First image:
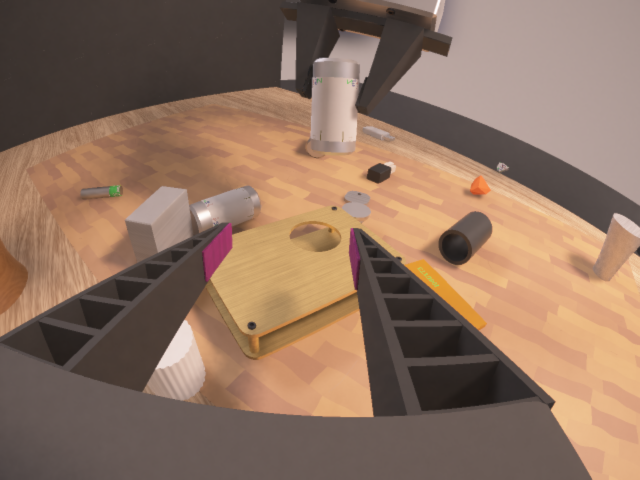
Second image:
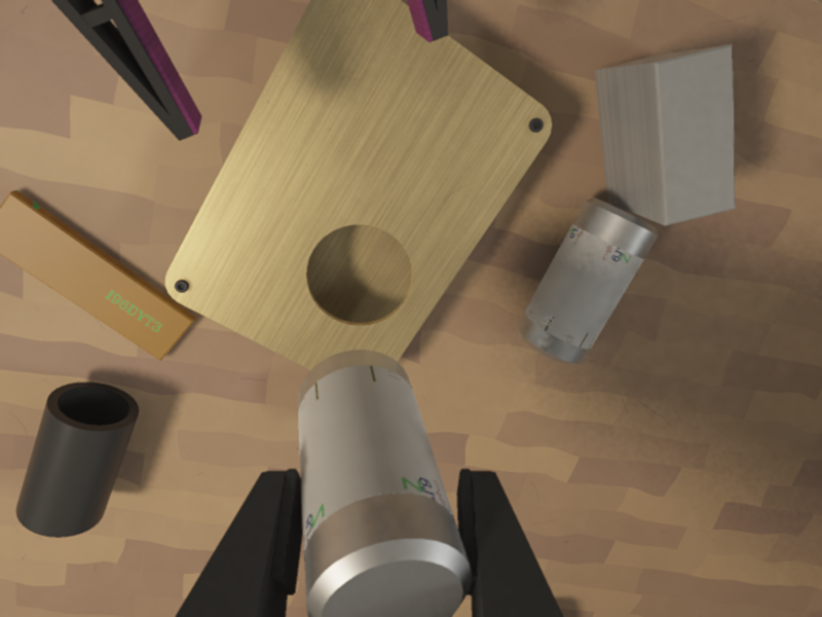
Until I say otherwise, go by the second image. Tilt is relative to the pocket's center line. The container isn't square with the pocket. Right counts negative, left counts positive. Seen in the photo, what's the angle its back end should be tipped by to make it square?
7°
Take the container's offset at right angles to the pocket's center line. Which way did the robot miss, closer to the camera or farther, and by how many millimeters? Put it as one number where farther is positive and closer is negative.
+11.5 mm
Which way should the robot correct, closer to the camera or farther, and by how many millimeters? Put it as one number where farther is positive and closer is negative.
-11.5 mm
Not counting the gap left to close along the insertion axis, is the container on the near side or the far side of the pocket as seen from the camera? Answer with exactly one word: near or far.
far
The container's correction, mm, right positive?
0.7 mm
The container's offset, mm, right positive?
-0.7 mm
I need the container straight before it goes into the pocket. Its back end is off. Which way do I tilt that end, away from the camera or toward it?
Toward the camera.
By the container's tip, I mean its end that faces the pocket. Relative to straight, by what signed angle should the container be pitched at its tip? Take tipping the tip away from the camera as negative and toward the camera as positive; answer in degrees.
-9°
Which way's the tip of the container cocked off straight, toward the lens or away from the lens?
Toward
